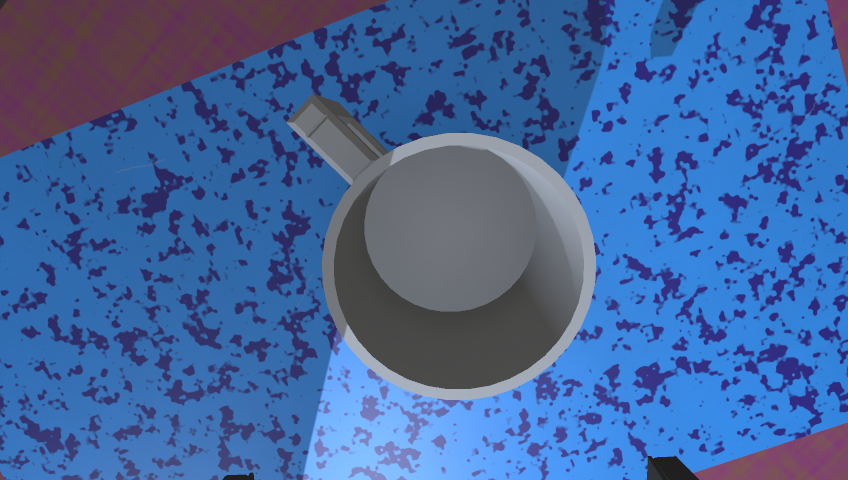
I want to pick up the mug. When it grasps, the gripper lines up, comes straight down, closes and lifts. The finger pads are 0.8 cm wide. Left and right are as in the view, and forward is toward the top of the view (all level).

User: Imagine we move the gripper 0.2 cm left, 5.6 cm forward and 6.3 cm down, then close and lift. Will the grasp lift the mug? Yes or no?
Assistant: Yes

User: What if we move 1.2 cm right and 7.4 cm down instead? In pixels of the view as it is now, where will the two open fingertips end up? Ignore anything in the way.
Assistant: [345, 369] and [606, 357]
